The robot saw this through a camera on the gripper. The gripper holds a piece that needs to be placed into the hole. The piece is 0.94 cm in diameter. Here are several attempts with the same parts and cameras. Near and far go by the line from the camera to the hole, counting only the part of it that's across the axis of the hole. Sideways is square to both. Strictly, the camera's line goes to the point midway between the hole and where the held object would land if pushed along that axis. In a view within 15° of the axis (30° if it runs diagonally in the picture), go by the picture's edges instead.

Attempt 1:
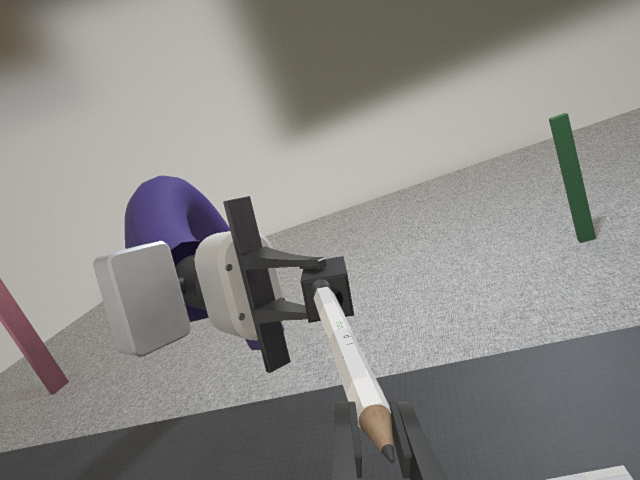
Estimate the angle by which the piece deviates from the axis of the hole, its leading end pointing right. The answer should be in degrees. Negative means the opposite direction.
-8
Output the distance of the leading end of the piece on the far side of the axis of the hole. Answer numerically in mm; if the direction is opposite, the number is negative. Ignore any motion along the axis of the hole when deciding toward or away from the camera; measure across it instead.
-8.6
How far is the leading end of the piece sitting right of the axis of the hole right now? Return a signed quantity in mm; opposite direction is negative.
-4.7
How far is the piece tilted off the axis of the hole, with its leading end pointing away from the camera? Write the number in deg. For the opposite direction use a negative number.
-2
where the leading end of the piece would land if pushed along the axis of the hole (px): (320, 283)

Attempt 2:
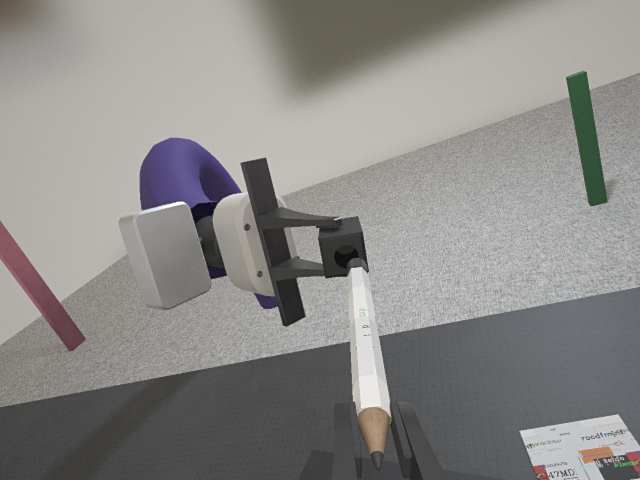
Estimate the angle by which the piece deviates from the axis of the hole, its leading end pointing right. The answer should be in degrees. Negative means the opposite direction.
2
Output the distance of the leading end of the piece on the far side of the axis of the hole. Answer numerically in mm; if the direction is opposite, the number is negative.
-1.7
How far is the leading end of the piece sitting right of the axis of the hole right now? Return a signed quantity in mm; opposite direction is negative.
4.3
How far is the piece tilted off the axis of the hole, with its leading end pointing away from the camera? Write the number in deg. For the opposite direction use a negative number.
-3
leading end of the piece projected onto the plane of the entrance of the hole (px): (354, 252)

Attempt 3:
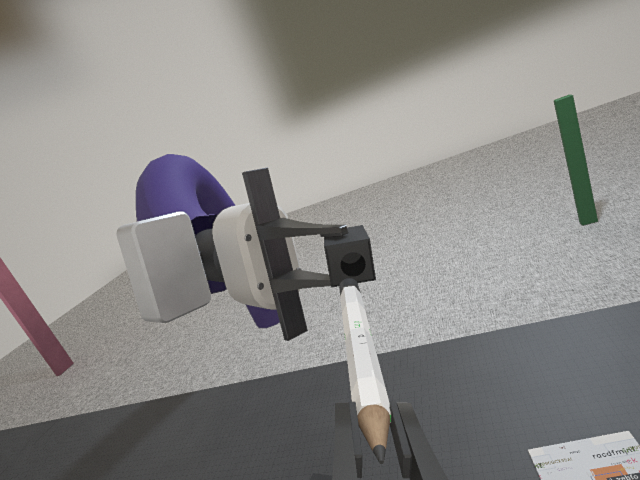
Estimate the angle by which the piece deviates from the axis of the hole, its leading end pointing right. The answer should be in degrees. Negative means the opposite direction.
0
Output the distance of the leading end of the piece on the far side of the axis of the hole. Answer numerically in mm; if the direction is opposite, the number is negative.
5.8
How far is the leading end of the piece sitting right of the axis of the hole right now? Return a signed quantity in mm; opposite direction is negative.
-4.4
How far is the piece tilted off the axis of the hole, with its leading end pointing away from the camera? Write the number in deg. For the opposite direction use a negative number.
0
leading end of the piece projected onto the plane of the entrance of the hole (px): (347, 276)

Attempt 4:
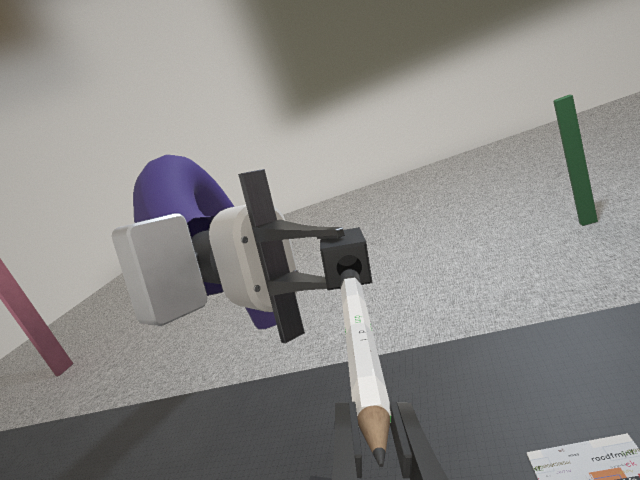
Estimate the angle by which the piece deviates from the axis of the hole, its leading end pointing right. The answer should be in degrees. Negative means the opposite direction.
1
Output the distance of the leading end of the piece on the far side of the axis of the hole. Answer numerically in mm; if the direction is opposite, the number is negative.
1.0
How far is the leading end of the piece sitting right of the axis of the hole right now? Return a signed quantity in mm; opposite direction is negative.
-0.9
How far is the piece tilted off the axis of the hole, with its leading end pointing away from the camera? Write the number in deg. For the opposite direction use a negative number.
-3
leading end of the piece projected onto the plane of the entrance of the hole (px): (347, 269)

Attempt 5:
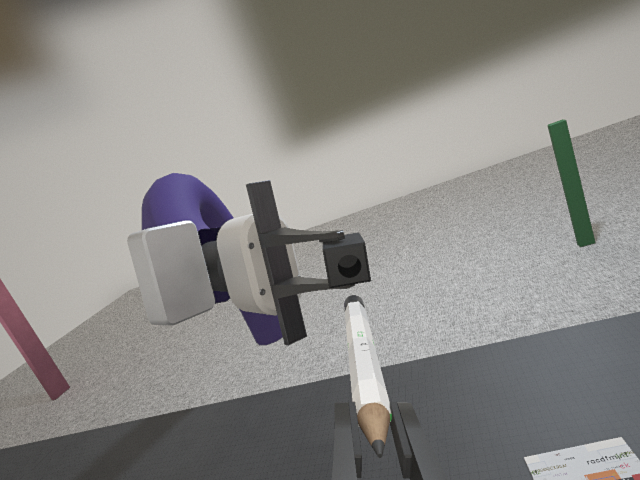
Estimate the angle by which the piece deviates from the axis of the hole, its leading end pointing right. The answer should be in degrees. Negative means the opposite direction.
1
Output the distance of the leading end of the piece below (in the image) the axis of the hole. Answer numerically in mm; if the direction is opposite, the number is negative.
11.8
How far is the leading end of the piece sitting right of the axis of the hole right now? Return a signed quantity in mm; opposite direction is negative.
0.3
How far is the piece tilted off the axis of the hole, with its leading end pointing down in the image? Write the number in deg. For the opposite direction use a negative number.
2
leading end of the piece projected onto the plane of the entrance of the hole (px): (349, 287)

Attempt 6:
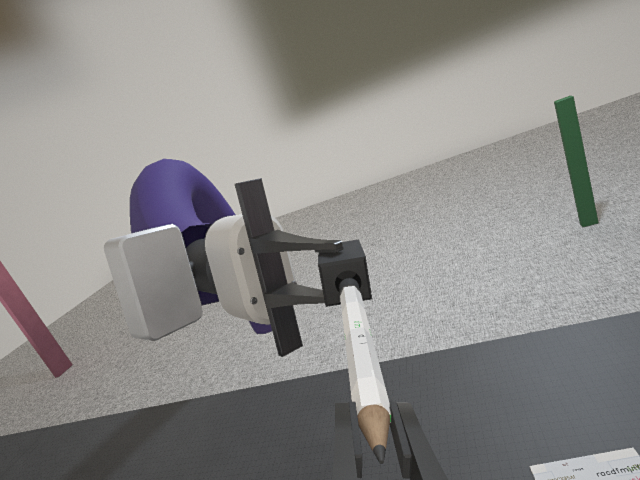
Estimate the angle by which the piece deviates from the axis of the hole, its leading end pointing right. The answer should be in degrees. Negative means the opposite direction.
0
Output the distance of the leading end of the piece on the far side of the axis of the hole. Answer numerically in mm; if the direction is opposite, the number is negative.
0.0
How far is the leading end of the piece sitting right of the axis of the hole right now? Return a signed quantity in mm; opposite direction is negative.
0.0
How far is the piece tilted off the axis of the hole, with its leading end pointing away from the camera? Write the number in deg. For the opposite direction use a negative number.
0
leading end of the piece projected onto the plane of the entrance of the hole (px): (348, 283)

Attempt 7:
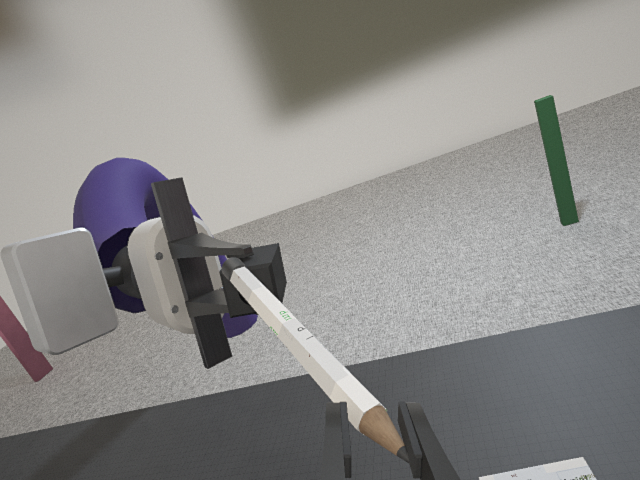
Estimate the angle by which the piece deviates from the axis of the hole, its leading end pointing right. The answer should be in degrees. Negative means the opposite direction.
-31
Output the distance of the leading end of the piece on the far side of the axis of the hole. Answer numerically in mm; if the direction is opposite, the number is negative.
-6.9
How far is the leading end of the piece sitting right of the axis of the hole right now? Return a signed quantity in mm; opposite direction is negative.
-13.7
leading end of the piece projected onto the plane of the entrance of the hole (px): (232, 264)

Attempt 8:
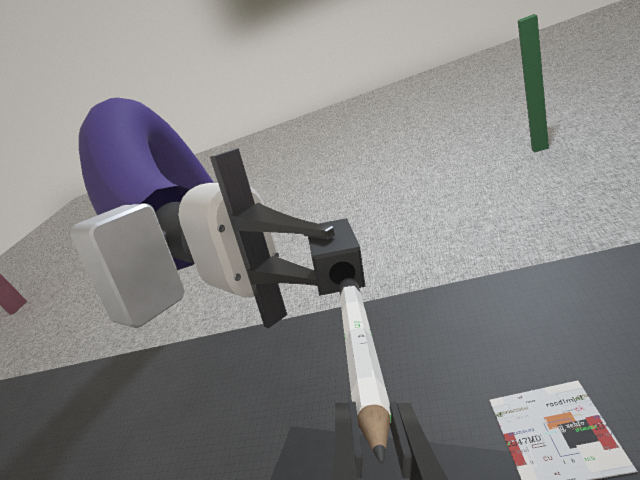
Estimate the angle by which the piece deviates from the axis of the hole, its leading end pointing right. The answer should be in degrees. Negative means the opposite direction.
3
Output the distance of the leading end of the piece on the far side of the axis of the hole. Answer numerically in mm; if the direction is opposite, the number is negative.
5.0
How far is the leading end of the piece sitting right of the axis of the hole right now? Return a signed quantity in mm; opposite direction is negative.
1.0
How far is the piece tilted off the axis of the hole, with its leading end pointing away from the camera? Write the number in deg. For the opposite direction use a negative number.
12
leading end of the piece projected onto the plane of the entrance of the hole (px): (347, 281)
